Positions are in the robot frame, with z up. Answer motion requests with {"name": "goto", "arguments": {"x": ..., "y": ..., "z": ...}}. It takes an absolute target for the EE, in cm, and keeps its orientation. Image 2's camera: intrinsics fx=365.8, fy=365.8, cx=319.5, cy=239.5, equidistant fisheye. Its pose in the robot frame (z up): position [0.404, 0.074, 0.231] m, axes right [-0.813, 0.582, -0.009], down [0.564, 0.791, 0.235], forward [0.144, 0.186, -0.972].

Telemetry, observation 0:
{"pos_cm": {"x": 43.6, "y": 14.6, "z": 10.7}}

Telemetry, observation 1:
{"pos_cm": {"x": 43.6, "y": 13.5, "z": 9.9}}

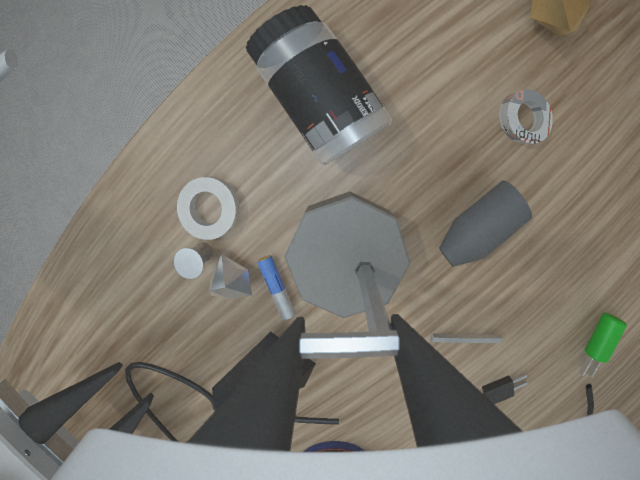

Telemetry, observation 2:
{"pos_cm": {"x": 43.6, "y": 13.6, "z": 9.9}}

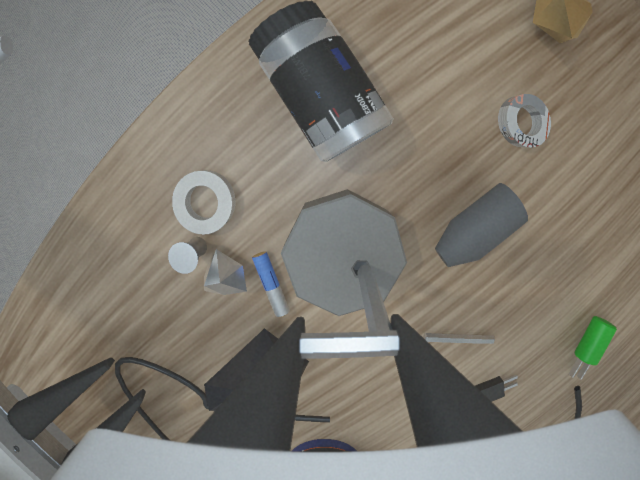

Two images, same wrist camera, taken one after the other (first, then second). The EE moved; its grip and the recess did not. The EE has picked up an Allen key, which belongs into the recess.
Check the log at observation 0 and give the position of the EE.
{"x": 43.6, "y": 14.6, "z": 10.7}

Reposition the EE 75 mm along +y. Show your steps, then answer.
Now at {"x": 43.6, "y": 13.6, "z": 9.9}
Move by {"x": 0.0, "y": 7.5, "z": 0.0}
x: 43.6 + 0.0 = 43.6
y: 13.6 + 7.5 = 21.1
z: 9.9 + 0.0 = 9.9
Answer: {"name": "goto", "arguments": {"x": 43.6, "y": 21.1, "z": 9.9}}
